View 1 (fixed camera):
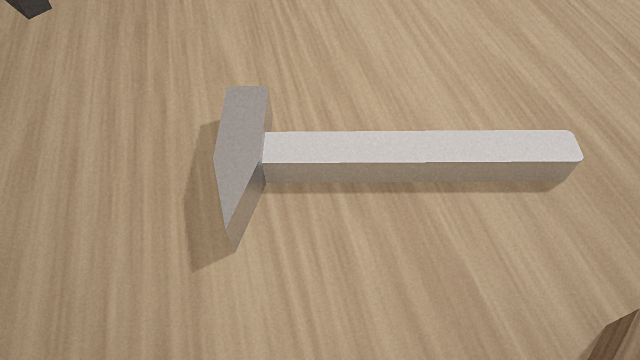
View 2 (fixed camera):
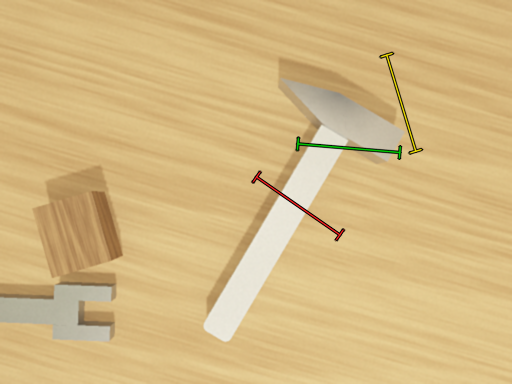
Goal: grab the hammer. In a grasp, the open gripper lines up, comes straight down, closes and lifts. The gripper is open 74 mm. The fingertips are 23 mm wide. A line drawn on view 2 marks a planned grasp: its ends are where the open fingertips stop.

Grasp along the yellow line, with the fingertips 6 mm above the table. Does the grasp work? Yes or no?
No
